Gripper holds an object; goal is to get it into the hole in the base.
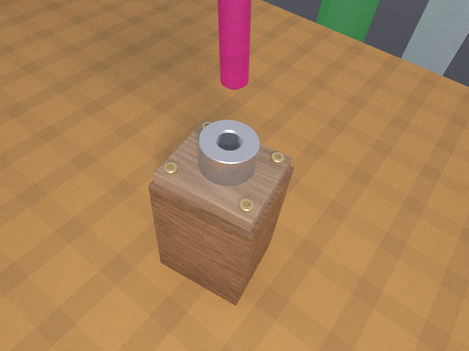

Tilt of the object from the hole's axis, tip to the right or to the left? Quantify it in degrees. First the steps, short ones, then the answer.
Tip at [234, 84]
20 mm back along its center line: [234, 29]
If it were straight, that would be at [239, 29]
The difference has a component of 5.4 px to the left
At about 3.3 px/mm, that's 5.4 / 3.3 = 1.6 mm
Its top leans asin(1.6 / 20) = 5° that way, so its tip points to the right
=> Right, 5°
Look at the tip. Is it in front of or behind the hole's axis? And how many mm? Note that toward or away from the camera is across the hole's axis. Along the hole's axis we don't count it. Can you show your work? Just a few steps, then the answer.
Tip at [234, 84], hole at [229, 139]
Gap along the axis ≈ 28.9 mm
Pushed straight in, it lands at [228, 142]
Its miss has a component of 3.0 px toward the viewer
Scale that way ≈ 1.73 px/mm
Offset = 3.0 / 1.73 = 1.7 mm
=> In front, 1.7 mm
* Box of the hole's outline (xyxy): [216, 131, 241, 149]
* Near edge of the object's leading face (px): [233, 90]
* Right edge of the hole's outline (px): [241, 141]
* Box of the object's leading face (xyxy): [224, 78, 244, 89]
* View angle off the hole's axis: 46°
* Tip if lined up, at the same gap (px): [235, 81]
